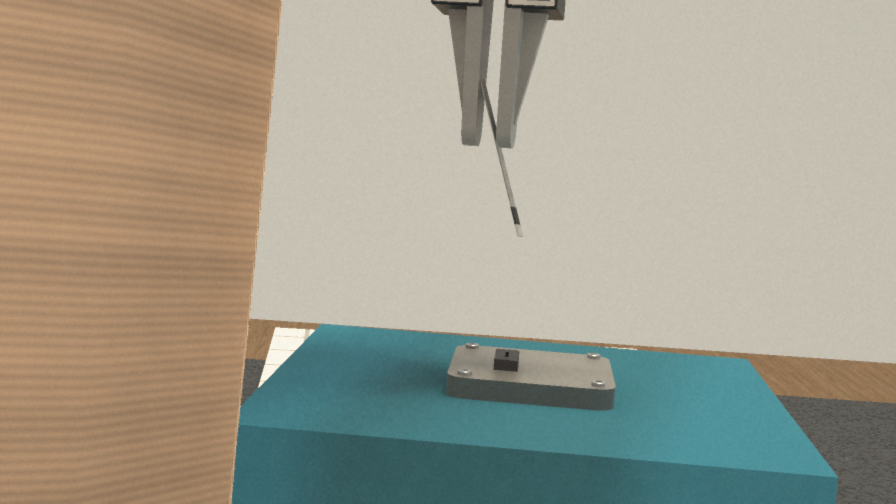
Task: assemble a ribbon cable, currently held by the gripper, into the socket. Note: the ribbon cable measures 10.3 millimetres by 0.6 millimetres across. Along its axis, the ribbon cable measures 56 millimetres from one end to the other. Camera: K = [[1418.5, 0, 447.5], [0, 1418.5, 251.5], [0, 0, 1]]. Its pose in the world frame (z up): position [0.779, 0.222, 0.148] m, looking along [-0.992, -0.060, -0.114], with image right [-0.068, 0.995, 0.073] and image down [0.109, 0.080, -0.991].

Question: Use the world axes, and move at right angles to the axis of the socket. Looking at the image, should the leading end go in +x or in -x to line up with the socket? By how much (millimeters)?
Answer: +x, 1.3 mm

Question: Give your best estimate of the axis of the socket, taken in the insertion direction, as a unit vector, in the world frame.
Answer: [0.00, 0.00, -1.00]

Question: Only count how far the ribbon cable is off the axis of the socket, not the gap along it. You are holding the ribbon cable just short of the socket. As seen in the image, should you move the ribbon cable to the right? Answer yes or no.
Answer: No

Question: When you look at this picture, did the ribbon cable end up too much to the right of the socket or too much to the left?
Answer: right

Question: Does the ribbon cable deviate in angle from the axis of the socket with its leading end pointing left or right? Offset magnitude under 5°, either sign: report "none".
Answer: Right

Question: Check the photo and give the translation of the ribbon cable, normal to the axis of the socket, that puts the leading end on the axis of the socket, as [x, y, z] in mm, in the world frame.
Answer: [1.3, -1.3, 0.0]

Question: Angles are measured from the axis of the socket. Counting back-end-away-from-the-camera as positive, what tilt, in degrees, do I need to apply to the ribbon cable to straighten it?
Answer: -8.8 degrees

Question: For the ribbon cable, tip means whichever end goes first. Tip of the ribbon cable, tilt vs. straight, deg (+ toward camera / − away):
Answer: 8.8°

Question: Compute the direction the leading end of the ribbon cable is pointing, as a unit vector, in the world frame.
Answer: [0.14, 0.31, -0.94]

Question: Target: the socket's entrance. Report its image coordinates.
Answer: [507, 353]

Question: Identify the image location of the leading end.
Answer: [520, 236]

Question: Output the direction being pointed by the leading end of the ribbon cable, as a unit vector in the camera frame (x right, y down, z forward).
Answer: [0.23, 0.97, -0.05]

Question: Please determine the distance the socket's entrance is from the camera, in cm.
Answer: 47.5 cm

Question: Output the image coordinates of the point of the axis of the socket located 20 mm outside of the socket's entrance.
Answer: [511, 294]

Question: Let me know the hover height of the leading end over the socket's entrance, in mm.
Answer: 39.5 mm

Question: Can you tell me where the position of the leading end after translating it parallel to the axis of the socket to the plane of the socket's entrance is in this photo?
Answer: [511, 353]
